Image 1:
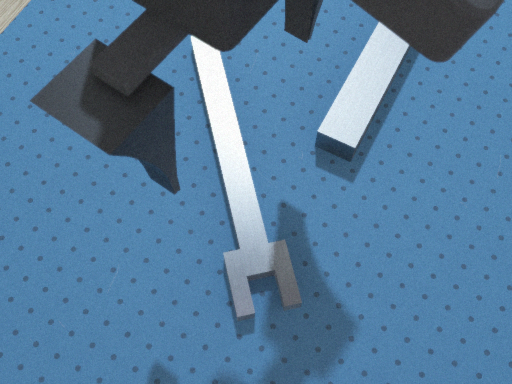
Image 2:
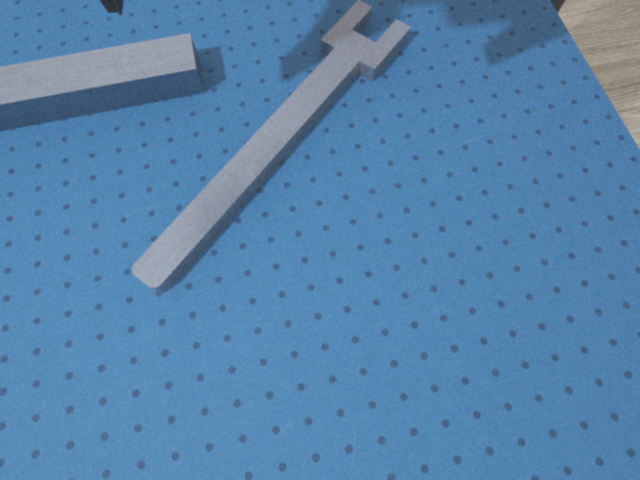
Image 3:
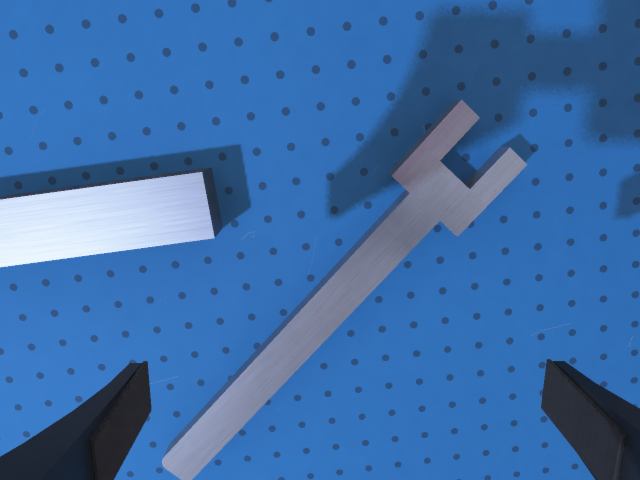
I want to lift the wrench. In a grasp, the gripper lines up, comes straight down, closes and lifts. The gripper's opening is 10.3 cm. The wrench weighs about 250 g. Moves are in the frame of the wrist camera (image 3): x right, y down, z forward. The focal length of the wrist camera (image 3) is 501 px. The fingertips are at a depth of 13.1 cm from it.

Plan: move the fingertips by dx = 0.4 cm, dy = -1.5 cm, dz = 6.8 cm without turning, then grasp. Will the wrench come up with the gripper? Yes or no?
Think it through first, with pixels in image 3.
Open fingertips: [219, 296] and [478, 295]
Their height above the table: 0.6 cm
Way in: clear.
The fingers overlap it by 0.3 cm from their tips.
Width at the pads: 3.2 cm
Once gripped, the pads press on it head-on.
Weight: about 250 g
Center of mass: [335, 296], 0.1 cm horizontally from the middle of where it's gripped
The pads can hold that.
Answer: Yes
